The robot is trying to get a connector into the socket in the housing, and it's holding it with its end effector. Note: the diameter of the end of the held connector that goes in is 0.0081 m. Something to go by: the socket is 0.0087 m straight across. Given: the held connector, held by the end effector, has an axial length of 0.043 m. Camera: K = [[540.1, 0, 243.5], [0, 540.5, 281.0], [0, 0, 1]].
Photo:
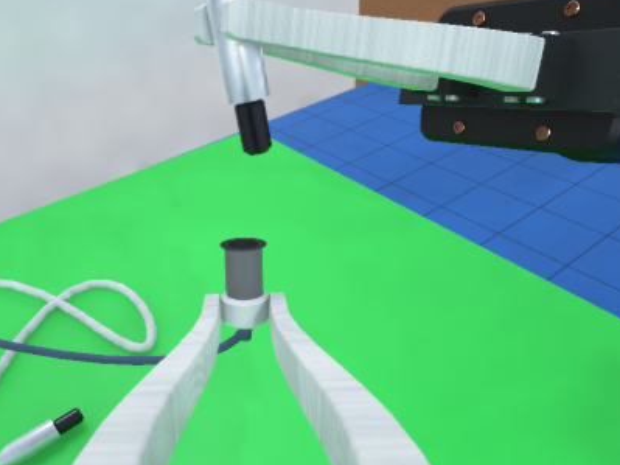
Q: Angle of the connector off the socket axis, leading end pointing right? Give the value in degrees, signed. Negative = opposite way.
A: 9.9
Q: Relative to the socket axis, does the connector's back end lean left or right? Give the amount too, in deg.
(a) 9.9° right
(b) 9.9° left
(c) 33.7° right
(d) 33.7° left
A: b
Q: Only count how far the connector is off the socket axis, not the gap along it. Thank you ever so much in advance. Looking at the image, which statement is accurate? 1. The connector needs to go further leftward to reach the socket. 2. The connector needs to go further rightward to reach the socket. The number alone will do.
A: 1
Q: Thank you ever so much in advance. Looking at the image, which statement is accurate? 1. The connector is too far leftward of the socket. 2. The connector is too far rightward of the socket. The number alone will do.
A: 2
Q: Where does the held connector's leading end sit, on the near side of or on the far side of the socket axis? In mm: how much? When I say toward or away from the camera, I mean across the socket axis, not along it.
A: far side, 0.8 mm
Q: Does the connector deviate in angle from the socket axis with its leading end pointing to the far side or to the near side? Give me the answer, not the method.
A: far side
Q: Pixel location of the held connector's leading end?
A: (258, 152)
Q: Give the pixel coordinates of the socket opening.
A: (243, 244)
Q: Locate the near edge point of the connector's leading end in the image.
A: (258, 154)
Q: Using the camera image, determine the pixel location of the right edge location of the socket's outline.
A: (258, 243)
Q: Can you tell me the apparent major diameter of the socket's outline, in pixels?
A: 30 px
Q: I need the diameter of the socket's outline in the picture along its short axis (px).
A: 9 px
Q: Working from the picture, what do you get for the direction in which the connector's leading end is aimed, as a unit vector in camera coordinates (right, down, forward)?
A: [0.20, 0.88, 0.43]
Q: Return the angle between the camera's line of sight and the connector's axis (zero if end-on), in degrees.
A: 77.6°
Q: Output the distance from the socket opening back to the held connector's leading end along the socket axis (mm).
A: 25.5 mm
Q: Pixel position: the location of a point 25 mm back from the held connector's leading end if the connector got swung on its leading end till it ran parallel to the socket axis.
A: (256, 51)
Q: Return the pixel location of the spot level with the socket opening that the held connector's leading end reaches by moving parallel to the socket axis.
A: (259, 243)
